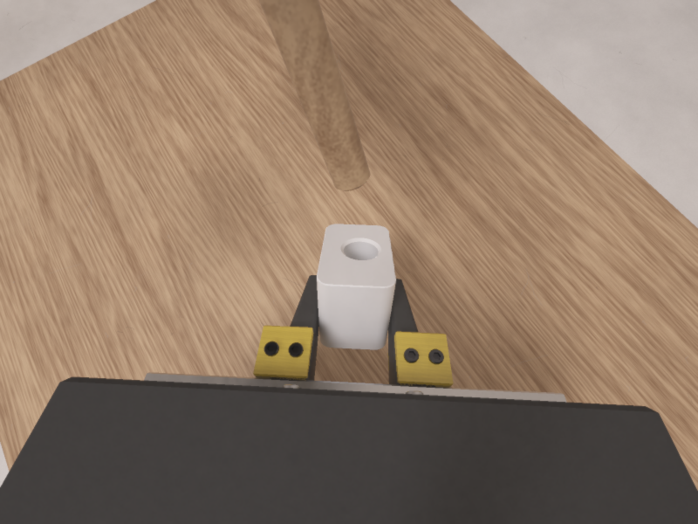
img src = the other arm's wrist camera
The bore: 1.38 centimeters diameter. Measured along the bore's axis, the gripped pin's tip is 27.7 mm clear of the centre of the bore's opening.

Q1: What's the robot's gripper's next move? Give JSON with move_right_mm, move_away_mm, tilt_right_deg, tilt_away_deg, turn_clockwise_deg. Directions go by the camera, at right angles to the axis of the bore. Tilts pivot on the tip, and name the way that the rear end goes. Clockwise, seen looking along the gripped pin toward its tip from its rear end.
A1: {"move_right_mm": 4.0, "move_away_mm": 2.0, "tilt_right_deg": 19, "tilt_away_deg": 10, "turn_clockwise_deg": 0}
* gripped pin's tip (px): (353, 181)
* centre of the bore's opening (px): (361, 248)
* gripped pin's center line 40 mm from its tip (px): (303, 40)
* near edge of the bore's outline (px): (360, 258)
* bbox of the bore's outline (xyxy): [343, 239, 378, 258]
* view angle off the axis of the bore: 57°
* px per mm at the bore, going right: 2.5
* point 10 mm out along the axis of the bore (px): (362, 226)
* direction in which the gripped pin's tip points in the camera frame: [0.32, 0.66, 0.68]
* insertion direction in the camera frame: [-0.02, 0.80, 0.60]
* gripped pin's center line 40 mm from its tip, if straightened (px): (358, 27)
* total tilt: 22°
